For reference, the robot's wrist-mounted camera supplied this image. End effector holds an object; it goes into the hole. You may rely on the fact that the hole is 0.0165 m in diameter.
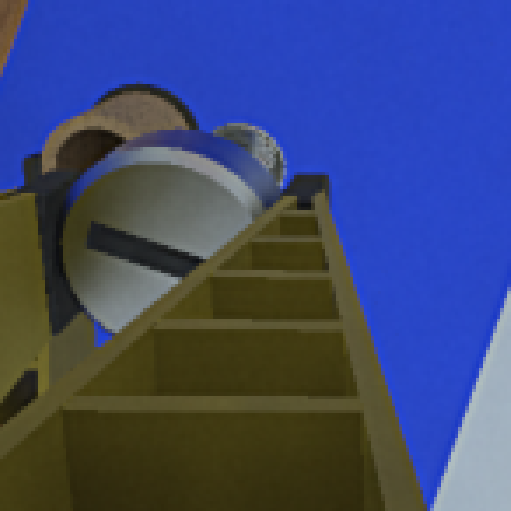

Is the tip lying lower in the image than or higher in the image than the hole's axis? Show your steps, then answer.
Tip at (242, 164), hole at (99, 170)
Gap along the axis ≈ 12.1 mm
Pushed straight in, it lands at (257, 148)
Its miss has a component of 20.5 px up in the image
Scale that way ≈ 5.14 px/mm
Offset = 20.5 / 5.14 = 4.0 mm
So: higher
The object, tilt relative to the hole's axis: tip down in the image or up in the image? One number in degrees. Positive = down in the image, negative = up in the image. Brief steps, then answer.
Tip at (242, 164)
30 mm back along its center line: (195, 222)
If it were straight, that would be at (196, 214)
The difference has a component of 8.4 px down in the image
At about 6.47 px/mm, that's 8.4 / 6.47 = 1.3 mm
Its rear end leans asin(1.3 / 30) = 2° that way, so its tip points up in the image
So: -2
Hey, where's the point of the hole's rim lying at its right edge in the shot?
(143, 170)
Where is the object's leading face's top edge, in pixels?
(239, 124)
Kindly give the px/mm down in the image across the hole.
5.1
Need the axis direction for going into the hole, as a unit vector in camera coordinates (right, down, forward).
[-0.03, -0.29, 0.96]
